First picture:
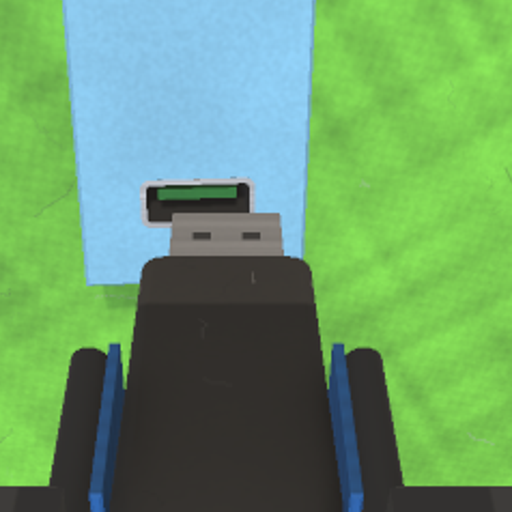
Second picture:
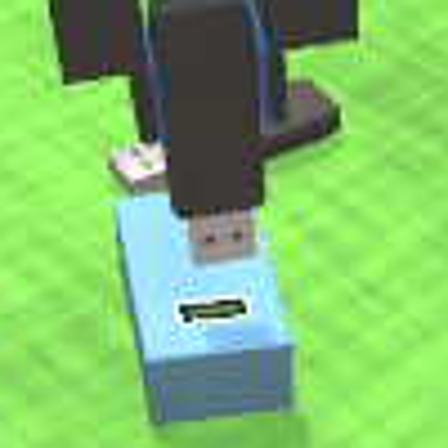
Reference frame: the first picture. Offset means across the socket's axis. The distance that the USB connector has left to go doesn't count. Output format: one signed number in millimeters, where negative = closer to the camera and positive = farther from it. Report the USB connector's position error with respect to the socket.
-2.0

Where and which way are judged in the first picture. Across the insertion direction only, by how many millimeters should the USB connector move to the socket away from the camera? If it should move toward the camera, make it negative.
+2.0 mm

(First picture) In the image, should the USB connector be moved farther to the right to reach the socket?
No

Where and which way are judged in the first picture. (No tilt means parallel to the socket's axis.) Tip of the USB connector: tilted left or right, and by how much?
Right by 3.8°

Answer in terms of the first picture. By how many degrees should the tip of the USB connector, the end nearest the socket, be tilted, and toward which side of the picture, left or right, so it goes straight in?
3.8° to the left

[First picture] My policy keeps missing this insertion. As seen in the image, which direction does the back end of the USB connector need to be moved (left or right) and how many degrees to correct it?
Right, 3.8 degrees
